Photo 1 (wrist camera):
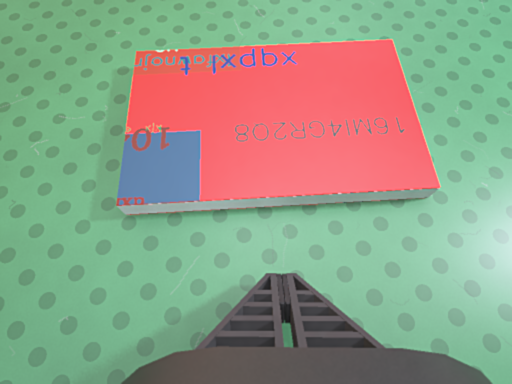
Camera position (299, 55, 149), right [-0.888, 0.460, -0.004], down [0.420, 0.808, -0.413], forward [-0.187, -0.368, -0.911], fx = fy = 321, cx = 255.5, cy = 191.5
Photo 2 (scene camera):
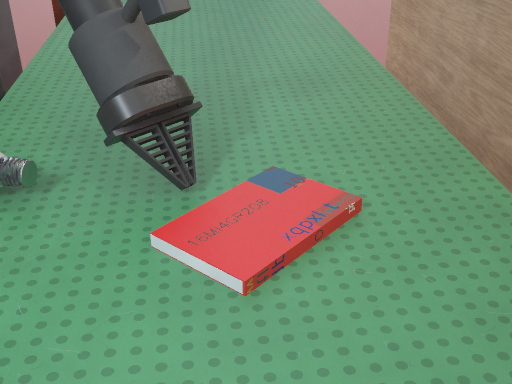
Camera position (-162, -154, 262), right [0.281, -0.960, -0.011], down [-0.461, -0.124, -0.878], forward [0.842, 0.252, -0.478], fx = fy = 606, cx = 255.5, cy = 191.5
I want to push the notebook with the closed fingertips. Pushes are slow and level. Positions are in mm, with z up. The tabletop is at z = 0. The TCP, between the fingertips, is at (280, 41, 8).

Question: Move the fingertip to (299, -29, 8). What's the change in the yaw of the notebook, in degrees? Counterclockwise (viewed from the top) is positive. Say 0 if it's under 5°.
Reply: -14
